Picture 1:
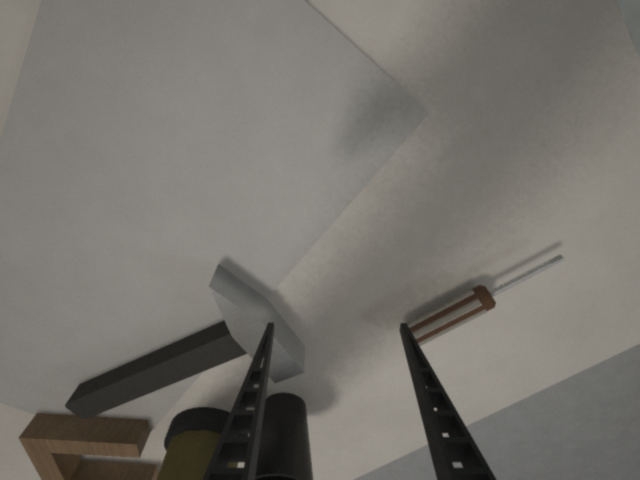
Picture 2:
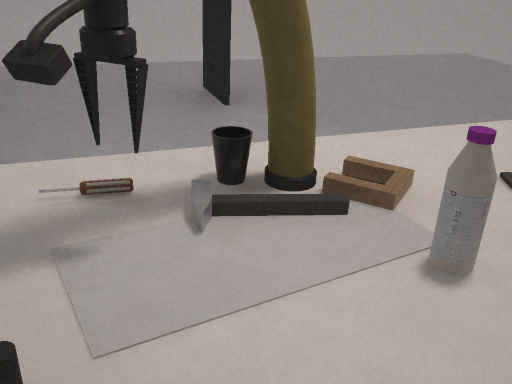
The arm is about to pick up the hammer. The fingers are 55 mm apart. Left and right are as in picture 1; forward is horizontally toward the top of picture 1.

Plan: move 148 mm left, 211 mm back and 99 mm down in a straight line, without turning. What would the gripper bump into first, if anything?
Nothing
